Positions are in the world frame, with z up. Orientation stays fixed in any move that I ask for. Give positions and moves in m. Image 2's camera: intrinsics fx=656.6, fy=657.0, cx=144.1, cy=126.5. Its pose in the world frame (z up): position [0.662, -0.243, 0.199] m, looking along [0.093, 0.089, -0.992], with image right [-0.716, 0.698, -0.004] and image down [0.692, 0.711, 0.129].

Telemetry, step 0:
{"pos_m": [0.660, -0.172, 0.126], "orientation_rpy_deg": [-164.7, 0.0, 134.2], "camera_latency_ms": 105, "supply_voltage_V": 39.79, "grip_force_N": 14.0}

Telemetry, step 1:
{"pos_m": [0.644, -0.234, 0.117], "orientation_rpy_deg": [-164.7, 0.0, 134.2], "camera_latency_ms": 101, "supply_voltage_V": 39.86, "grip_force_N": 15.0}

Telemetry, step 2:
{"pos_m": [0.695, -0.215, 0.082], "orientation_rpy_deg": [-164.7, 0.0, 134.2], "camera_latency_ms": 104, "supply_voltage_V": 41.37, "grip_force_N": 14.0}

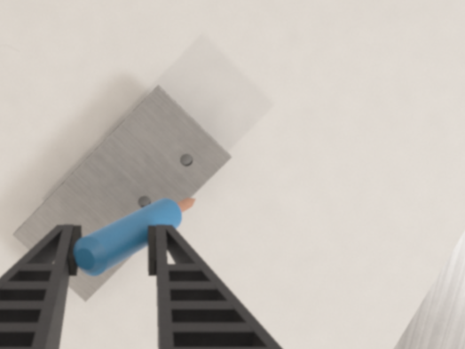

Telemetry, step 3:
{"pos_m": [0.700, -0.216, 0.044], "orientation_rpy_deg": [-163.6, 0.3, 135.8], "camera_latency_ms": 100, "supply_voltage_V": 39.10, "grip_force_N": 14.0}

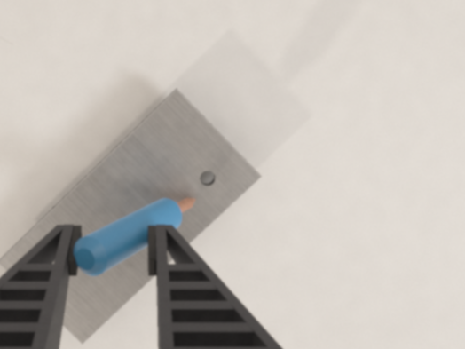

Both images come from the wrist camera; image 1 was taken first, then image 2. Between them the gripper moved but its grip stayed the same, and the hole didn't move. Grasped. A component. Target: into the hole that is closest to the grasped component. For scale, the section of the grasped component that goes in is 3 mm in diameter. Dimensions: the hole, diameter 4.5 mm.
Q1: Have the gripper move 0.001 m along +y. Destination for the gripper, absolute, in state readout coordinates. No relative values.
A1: [0.700, -0.215, 0.044]
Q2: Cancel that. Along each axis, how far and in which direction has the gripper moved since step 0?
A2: [0.040, -0.044, -0.082]
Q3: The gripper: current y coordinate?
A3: -0.216 m
